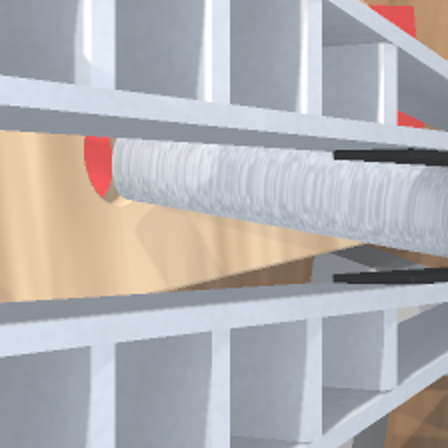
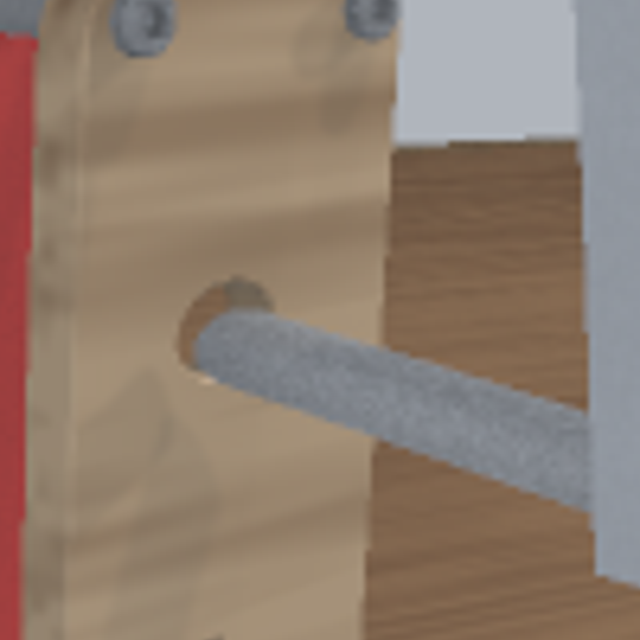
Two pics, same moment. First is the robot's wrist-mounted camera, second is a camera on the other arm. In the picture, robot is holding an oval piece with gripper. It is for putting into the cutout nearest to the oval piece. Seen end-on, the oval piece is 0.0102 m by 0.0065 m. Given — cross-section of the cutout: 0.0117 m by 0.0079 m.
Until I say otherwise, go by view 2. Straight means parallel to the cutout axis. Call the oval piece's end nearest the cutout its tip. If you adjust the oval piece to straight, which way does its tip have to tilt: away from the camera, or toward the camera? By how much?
Toward the camera, 8 degrees
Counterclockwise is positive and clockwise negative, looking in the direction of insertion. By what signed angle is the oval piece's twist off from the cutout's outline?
-8°
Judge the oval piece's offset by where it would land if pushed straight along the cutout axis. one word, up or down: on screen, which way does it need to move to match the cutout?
up
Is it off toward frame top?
No
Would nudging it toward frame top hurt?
No
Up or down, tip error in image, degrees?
Up 3°
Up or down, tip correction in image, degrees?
Down 3°
